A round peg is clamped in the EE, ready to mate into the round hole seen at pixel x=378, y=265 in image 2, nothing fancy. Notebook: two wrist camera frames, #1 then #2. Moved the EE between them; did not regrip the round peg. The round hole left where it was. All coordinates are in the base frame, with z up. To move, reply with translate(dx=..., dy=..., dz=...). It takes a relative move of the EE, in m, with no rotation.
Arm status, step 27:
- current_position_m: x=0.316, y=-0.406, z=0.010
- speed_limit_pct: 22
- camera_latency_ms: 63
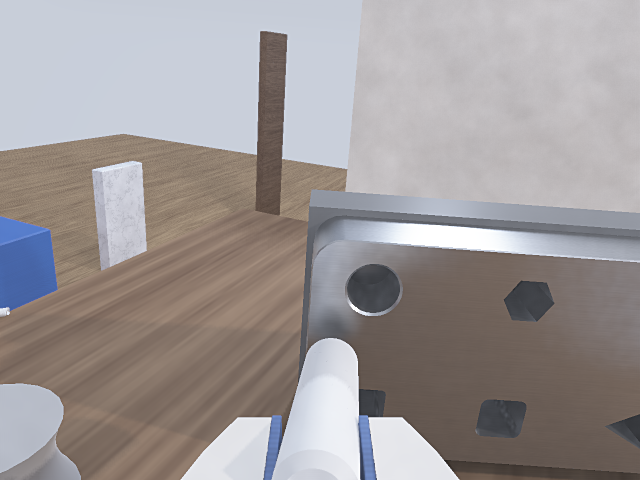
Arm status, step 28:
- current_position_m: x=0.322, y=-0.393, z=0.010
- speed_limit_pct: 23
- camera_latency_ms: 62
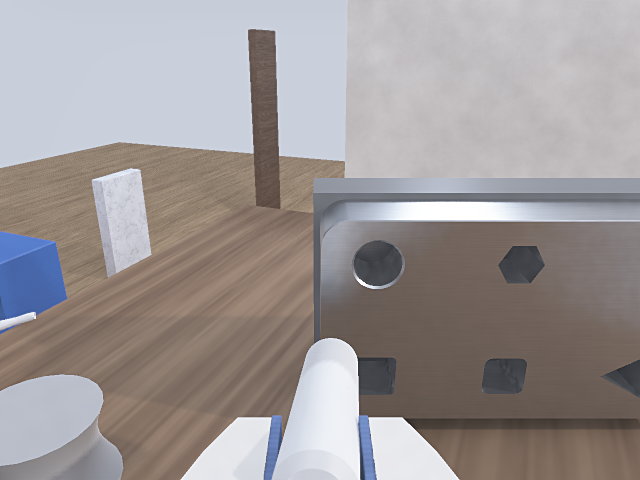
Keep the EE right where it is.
translate(dx=0.000, dy=0.000, dz=0.000)
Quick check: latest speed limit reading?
23%
